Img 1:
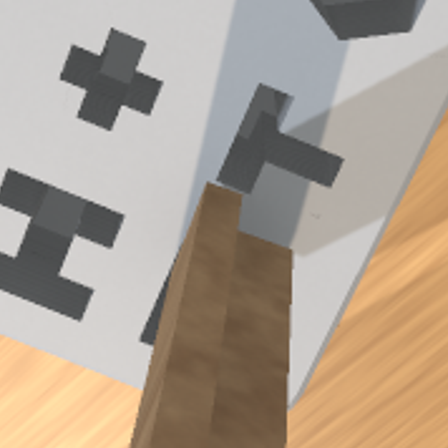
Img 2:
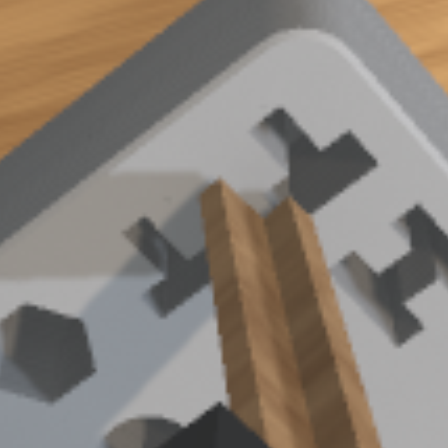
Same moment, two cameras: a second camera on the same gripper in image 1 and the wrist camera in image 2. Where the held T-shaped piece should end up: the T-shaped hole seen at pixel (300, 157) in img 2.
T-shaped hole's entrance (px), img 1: [213, 313]
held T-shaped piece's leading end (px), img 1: [238, 243]
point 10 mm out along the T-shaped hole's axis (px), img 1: [211, 347]
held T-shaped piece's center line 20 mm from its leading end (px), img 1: [228, 320]
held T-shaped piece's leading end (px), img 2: [242, 216]
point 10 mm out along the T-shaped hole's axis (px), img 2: [303, 192]
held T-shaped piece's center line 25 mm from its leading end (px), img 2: [261, 308]
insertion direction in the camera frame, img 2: [-0.03, -0.39, 0.92]
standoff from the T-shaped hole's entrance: 2 mm
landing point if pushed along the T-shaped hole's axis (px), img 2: [242, 210]
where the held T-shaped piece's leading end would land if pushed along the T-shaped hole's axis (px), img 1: [238, 238]

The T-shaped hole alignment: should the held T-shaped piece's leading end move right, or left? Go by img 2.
right

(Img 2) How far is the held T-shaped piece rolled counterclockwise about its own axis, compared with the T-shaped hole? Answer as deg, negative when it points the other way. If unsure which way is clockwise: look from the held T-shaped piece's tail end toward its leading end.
+3

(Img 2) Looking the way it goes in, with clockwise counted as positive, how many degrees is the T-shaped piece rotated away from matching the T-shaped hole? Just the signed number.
-3

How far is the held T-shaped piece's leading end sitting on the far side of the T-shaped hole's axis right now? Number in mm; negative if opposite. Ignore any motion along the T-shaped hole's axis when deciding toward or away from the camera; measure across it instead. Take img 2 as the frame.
+7

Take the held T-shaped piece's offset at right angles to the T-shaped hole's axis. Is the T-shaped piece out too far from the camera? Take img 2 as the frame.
Yes

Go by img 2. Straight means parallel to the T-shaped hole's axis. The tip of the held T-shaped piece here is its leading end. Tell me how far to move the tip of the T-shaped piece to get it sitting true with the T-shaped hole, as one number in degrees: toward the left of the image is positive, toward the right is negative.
-5°

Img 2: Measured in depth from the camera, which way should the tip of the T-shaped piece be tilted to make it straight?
Toward the camera

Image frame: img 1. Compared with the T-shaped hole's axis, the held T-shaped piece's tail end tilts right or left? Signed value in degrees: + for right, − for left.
-3
